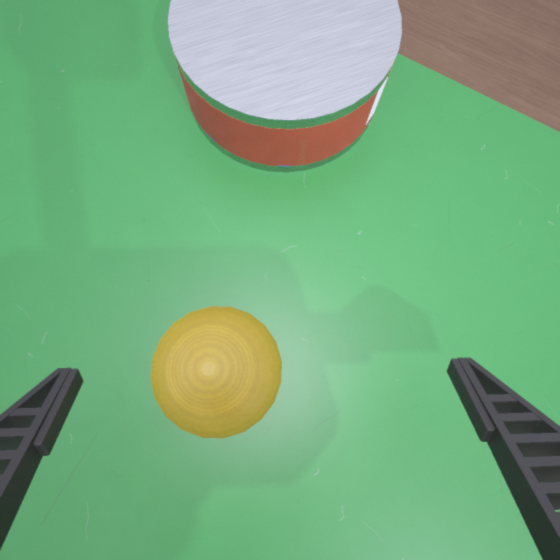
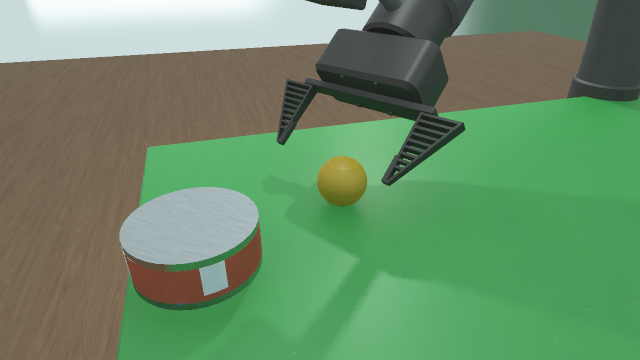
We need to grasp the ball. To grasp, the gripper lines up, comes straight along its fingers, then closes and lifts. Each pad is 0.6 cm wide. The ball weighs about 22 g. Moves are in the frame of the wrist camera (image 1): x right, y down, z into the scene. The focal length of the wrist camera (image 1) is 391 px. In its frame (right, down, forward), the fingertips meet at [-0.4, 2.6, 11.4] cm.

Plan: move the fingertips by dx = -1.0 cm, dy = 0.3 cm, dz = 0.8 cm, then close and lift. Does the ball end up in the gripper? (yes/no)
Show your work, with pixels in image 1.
Open fingertips: [61, 376] and [406, 367]
Their height above the table: 2.5 cm
Way in: clear.
The fingers overlap it by 1.7 cm from their tips.
Width at the pads: 3.9 cm
Once gripped, the pads press on it about 15° from head-on.
Weight: about 22 g
Center of mass: [218, 369]
The pads can hold that.
Answer: yes
